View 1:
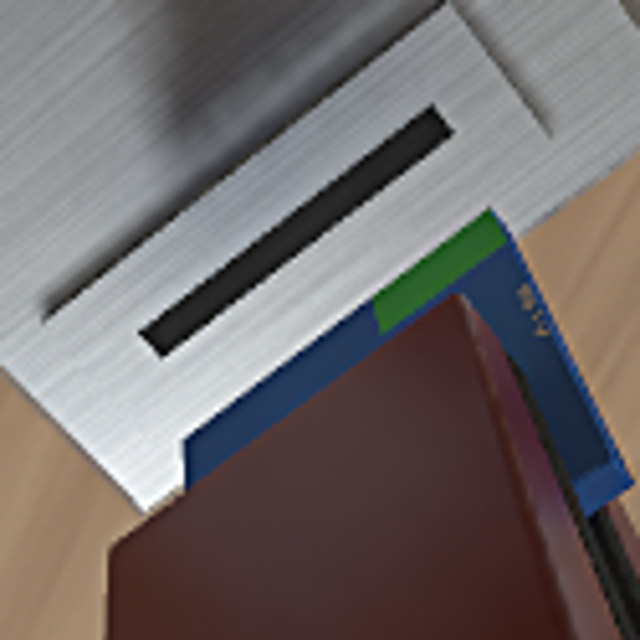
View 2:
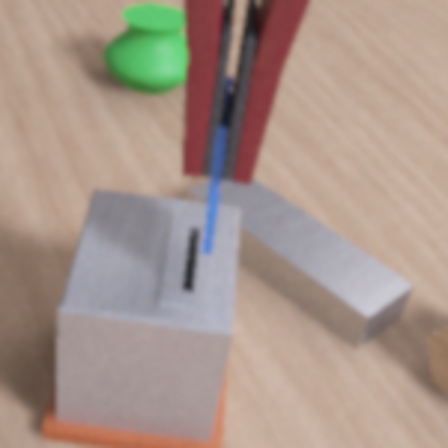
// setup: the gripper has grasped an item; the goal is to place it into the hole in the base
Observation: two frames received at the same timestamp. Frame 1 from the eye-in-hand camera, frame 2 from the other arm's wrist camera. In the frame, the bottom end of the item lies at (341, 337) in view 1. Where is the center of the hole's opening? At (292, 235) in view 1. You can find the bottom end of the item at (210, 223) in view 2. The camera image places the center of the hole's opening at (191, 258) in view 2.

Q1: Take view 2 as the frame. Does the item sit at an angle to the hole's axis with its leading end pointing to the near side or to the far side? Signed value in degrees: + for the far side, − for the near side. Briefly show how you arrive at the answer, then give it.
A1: Leading end at (210, 223)
30 mm back along its center line: (225, 108)
If it were straight, that would be at (228, 109)
The difference has a component of 0.7 px to the far side
At about 2.25 px/mm, that's 0.7 / 2.25 = 0.3 mm
Its rear end leans asin(0.3 / 30) = 1° that way, so its leading end points to the near side
So: -1
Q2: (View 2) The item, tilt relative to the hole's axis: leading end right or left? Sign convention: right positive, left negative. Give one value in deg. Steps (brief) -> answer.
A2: Leading end at (210, 223)
30 mm back along its center line: (225, 108)
If it were straight, that would be at (228, 109)
The difference has a component of 3.3 px left
At about 4.78 px/mm, that's 3.3 / 4.78 = 0.7 mm
Its rear end leans asin(0.7 / 30) = 1° that way, so its leading end points right
So: 1
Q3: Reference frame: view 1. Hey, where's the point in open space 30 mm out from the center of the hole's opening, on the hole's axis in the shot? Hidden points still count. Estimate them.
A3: (346, 460)
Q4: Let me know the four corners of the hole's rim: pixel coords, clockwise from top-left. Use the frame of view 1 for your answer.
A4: (136, 332), (431, 103), (455, 134), (161, 359)
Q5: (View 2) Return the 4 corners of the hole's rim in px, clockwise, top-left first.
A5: (190, 226), (200, 228), (193, 292), (181, 290)
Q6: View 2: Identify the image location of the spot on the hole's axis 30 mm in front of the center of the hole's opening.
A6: (207, 151)
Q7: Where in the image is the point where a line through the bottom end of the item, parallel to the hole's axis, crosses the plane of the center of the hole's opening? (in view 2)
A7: (204, 259)
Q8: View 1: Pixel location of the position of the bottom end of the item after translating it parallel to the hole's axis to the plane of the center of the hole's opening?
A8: (322, 265)
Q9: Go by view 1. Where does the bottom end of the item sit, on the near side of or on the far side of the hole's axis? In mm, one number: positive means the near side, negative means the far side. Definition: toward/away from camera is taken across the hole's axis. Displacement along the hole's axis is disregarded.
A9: -2.6
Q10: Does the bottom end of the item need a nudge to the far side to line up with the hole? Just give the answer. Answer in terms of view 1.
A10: no
